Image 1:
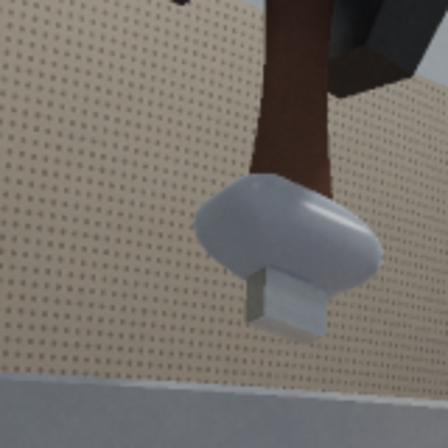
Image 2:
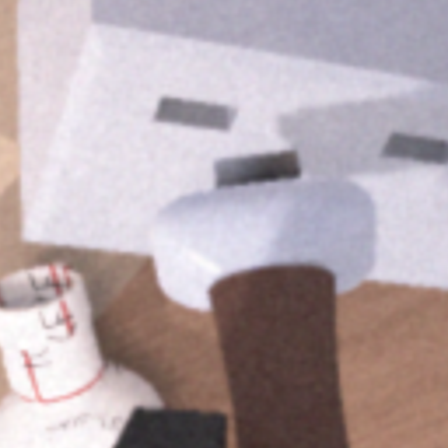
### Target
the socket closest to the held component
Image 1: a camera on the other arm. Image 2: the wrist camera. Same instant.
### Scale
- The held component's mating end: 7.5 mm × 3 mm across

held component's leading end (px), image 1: (285, 330)
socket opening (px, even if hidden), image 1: (324, 420)
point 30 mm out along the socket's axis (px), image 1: (302, 163)
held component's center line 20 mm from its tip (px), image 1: (293, 155)
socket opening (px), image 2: (197, 115)
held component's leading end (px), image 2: (256, 166)
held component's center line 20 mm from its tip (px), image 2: (277, 329)
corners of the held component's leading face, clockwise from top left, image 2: (213, 158), (297, 148), (299, 174), (216, 184)
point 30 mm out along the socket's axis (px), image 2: (238, 376)
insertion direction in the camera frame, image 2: [-0.19, -0.77, 0.60]
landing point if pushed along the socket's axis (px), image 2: (244, 104)
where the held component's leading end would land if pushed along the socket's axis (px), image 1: (289, 408)
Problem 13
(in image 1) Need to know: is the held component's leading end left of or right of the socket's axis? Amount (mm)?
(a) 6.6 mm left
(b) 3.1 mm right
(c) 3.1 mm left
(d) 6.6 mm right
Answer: c
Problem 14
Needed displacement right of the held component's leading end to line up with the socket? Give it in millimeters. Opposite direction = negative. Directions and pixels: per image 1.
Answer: 3.1
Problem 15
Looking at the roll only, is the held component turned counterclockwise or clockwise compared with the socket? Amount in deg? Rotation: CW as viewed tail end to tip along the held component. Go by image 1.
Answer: 23° counterclockwise
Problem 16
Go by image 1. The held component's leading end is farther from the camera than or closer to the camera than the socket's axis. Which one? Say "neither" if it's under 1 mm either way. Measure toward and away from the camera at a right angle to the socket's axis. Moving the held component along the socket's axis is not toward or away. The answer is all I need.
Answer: closer
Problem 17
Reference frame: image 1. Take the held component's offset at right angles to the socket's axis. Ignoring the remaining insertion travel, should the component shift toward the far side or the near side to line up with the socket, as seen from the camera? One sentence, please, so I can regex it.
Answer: It should shift toward the far side.
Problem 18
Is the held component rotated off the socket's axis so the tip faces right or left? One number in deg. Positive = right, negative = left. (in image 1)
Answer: -6
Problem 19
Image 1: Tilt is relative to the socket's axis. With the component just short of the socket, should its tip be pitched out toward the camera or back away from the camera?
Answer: Out toward the camera
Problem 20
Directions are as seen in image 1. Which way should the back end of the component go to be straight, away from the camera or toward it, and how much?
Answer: Away from the camera, 3 degrees.
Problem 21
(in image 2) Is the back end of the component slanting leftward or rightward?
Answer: It slants leftward.
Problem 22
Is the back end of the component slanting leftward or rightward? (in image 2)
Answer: It slants leftward.
